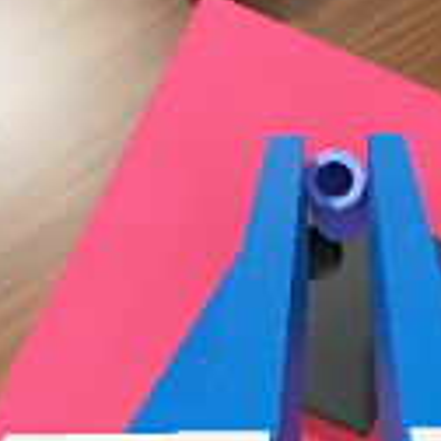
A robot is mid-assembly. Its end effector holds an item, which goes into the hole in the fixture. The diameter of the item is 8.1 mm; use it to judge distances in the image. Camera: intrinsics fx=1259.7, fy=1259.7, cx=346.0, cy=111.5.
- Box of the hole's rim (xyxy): [287, 225, 343, 281]
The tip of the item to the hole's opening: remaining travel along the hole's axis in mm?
Hard to tell when looking along the axis: about 23 to 45 mm. A side view would settle it.
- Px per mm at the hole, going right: 6.0
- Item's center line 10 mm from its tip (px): (338, 197)
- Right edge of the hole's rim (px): (343, 253)
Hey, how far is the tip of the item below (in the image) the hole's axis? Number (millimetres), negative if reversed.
-1.1
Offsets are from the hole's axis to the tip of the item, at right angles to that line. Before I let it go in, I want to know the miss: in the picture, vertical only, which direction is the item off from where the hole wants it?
Up
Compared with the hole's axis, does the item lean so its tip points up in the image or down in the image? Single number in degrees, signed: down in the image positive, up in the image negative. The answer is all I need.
3
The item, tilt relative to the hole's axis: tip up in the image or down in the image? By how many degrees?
3° down
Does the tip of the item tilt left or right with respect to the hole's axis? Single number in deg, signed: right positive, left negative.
7
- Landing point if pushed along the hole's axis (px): (330, 247)
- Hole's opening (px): (315, 253)
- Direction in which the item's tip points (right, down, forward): [0.05, 0.32, 0.95]
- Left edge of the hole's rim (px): (287, 252)
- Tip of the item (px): (342, 214)
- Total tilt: 8°
